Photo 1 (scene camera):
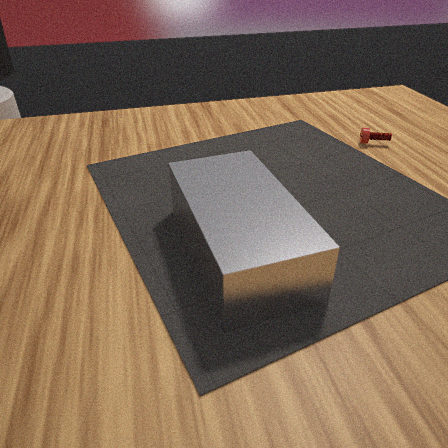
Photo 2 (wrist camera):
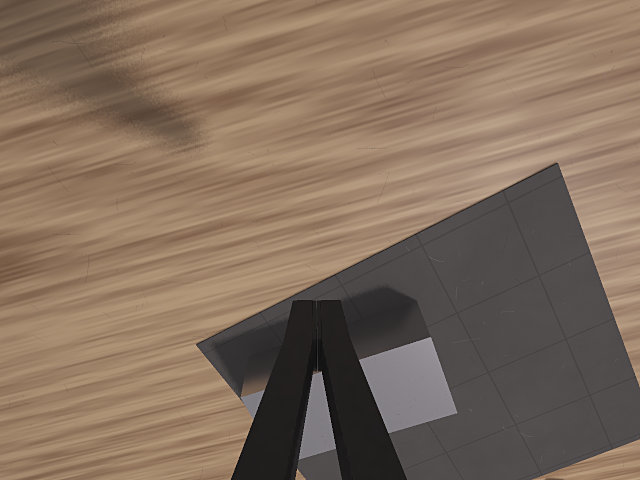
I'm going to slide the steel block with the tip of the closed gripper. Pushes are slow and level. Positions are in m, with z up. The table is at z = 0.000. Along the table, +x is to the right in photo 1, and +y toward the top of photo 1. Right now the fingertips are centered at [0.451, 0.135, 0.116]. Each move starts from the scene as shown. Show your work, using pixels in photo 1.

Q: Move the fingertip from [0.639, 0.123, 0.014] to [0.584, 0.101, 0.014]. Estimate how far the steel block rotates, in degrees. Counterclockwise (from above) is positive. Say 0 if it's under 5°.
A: Center of mass: [239, 225]
Path: [367, 261] to [276, 289]
Looking along the push, its line passes 0.053 m left of the center of mass.
Pushing on the left turns it clockwise.
Answer: -24

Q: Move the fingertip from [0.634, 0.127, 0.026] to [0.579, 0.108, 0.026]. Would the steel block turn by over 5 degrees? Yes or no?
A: Center of mass: [239, 225]
Path: [360, 241] to [267, 263]
Looking along the push, its line passes 0.045 m left of the center of mass.
Pushing on the left turns it clockwise.
Answer: Yes

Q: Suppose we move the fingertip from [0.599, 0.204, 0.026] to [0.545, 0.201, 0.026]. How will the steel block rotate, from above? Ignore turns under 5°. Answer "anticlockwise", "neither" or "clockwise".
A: Center of mass: [239, 225]
Path: [282, 175] to [207, 178]
Looking along the push, its line passes 0.051 m right of the center of mass.
Pushing on the right turns it counterclockwise.
Answer: anticlockwise

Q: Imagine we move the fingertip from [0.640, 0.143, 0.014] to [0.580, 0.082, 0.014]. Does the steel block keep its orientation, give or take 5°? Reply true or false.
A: Center of mass: [239, 225]
Path: [359, 240] to [271, 316]
Looking along the push, its line passes 0.058 m left of the center of mass.
Pushing on the left turns it clockwise.
Answer: false

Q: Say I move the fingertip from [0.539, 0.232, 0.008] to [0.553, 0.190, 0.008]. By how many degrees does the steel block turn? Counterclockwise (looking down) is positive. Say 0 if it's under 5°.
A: Center of mass: [239, 225]
Path: [202, 179] to [219, 208]
The line of the push goes through the center of mass.
That leaves almost no lever to turn it.
Answer: 0
